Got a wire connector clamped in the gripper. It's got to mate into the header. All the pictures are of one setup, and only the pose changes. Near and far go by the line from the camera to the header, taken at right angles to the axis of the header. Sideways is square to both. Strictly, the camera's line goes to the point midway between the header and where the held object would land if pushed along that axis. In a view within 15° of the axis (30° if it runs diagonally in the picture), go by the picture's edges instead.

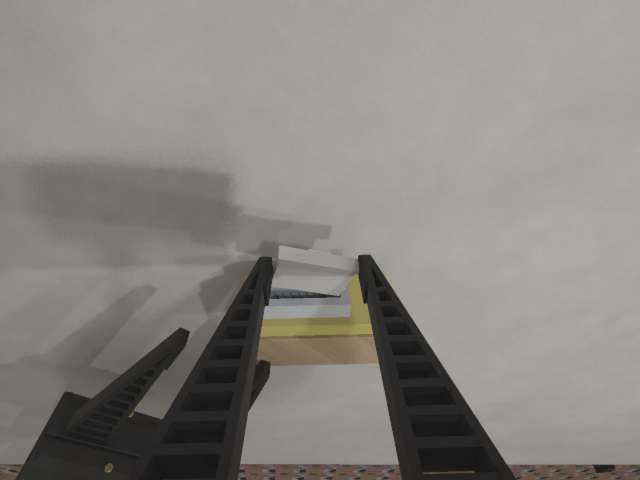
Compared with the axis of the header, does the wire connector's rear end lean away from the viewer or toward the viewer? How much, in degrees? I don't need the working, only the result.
toward, 10 degrees
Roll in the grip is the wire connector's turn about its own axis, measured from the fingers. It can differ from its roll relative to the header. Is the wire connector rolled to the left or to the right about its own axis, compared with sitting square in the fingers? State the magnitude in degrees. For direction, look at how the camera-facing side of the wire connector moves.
left, 1 degree
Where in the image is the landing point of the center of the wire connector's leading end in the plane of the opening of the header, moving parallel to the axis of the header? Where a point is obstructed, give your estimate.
(305, 292)

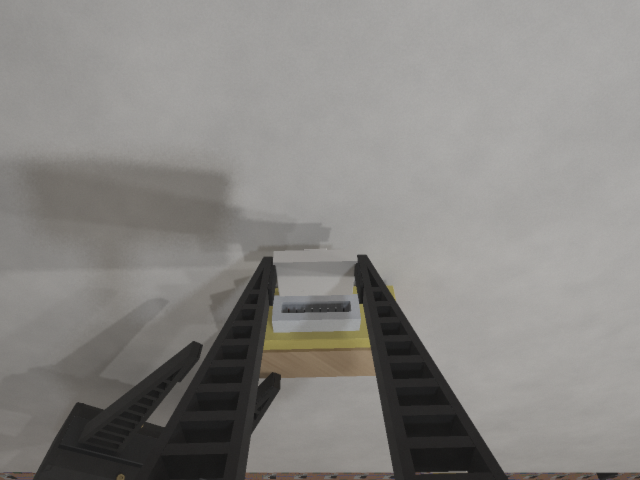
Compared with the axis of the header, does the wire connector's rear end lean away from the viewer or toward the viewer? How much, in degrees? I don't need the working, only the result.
0 degrees
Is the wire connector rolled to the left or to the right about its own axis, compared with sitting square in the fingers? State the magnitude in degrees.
0 degrees
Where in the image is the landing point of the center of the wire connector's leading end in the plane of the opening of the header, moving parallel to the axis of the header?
(316, 306)

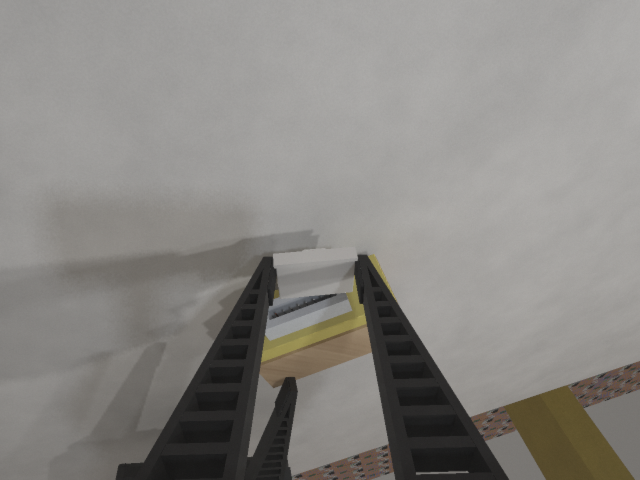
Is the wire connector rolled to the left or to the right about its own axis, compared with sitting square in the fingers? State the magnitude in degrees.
right, 5 degrees
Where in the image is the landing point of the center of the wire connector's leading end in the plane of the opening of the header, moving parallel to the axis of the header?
(318, 296)

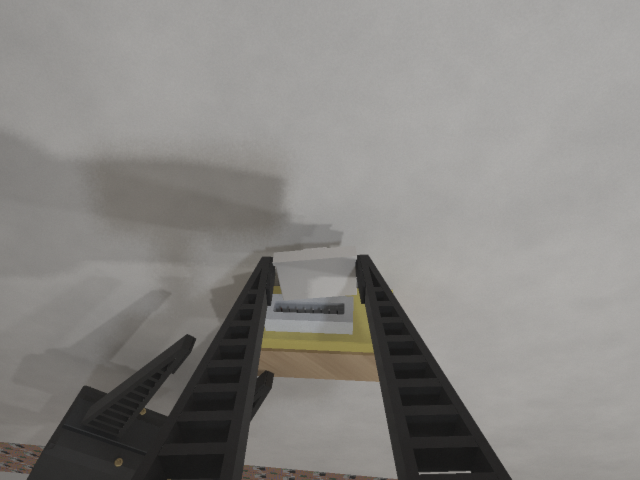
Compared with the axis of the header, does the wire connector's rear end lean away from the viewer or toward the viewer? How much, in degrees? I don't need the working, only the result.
away, 7 degrees
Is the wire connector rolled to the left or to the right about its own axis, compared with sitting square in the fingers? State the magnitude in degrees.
0 degrees
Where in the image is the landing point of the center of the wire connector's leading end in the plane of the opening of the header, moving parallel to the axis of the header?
(320, 306)

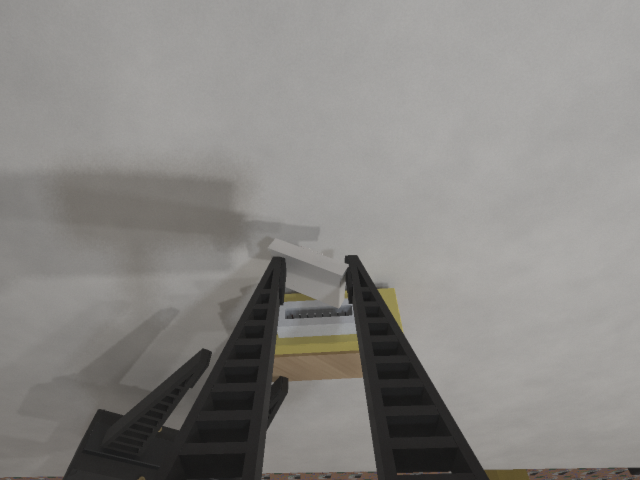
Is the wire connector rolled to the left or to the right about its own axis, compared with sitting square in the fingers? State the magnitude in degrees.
left, 28 degrees
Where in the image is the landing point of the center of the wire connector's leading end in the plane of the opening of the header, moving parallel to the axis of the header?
(312, 315)

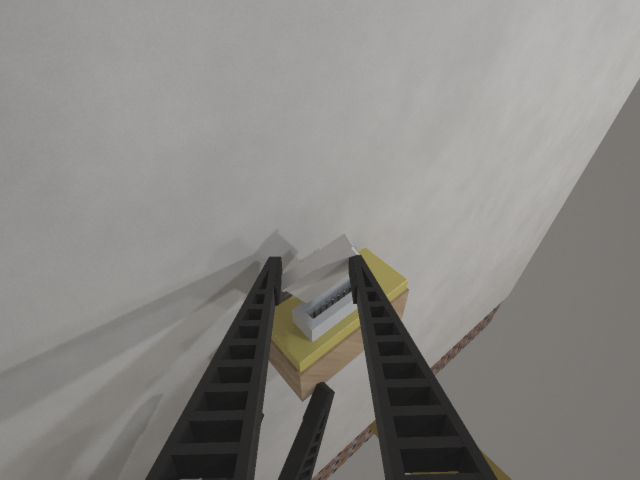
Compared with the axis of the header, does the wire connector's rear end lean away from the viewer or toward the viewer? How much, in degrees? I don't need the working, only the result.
toward, 21 degrees
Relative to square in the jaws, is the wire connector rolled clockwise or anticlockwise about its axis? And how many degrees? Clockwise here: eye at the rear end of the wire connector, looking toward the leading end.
anticlockwise, 25 degrees
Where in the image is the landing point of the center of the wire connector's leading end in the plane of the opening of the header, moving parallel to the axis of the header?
(332, 292)

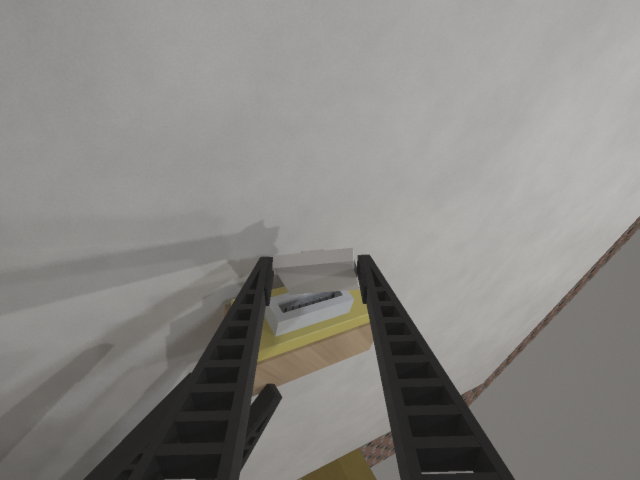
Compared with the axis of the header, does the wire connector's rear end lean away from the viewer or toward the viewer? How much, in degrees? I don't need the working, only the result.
toward, 19 degrees
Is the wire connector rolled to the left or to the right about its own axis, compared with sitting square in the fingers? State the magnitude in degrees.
left, 4 degrees
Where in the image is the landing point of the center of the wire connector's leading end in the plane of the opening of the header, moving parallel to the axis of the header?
(319, 303)

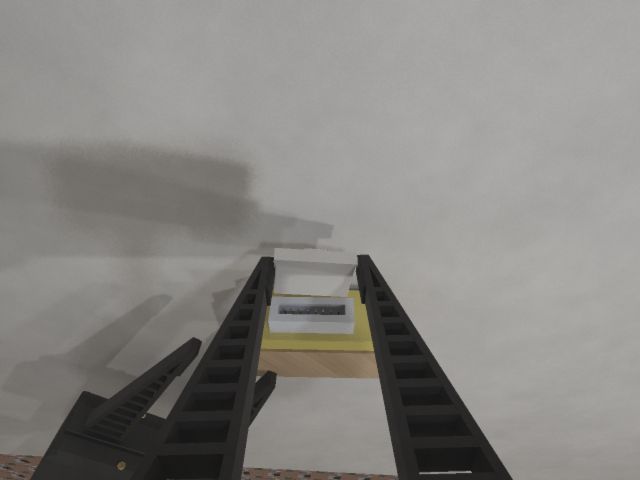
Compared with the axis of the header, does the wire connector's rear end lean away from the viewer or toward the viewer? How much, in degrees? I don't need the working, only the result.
toward, 1 degree
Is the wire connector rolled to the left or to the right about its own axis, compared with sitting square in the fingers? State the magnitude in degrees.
0 degrees
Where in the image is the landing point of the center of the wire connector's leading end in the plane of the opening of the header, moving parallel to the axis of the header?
(311, 313)
